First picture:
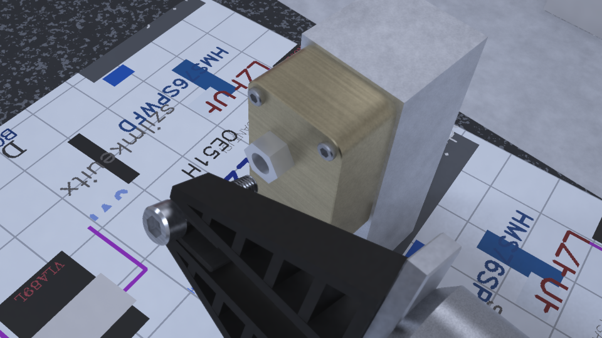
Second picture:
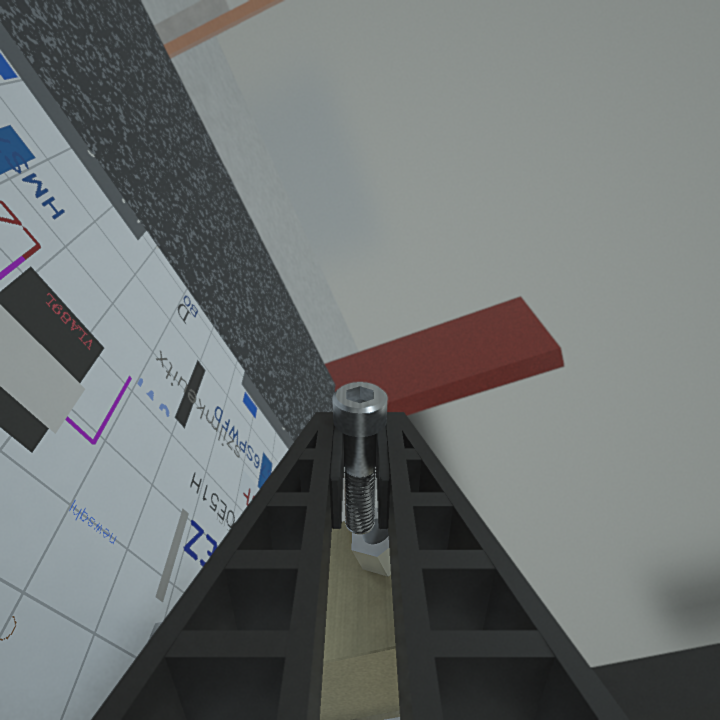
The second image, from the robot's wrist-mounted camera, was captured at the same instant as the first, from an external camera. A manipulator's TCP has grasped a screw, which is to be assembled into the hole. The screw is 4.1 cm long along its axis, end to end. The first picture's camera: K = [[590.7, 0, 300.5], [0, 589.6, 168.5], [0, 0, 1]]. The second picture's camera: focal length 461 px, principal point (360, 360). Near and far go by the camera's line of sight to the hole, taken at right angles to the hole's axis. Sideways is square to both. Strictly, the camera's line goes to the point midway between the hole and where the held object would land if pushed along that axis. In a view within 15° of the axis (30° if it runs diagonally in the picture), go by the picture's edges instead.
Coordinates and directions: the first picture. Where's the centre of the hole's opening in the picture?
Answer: (260, 163)
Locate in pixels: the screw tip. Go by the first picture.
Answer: (250, 185)
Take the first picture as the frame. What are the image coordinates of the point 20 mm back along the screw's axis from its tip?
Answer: (206, 204)
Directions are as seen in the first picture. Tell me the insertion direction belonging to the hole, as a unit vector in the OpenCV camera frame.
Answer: [0.70, -0.54, 0.47]
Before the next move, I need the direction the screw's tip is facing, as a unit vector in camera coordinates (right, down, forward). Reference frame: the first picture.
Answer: [0.63, -0.28, 0.73]
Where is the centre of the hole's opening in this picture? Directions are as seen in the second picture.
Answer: (376, 530)
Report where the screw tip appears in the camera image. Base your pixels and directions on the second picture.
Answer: (359, 523)
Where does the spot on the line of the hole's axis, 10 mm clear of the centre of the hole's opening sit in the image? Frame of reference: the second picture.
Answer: (363, 506)
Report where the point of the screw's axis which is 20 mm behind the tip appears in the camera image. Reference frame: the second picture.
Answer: (359, 465)
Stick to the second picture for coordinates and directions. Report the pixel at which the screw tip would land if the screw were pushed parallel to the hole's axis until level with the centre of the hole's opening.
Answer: (370, 543)
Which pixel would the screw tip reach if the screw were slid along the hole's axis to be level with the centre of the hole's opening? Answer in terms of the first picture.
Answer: (267, 172)
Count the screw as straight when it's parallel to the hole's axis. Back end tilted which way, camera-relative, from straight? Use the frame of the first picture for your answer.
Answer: Toward the camera.
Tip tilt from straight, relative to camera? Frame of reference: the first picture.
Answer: 19° away from the camera.
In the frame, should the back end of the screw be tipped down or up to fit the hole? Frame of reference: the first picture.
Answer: down
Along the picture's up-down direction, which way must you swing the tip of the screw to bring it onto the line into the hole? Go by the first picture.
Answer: Upward
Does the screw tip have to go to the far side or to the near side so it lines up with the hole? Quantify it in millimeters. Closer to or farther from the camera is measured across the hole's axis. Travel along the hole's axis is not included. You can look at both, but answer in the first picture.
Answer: 0 mm
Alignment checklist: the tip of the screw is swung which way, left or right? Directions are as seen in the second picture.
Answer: left
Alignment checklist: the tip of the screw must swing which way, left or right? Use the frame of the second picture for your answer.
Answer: right
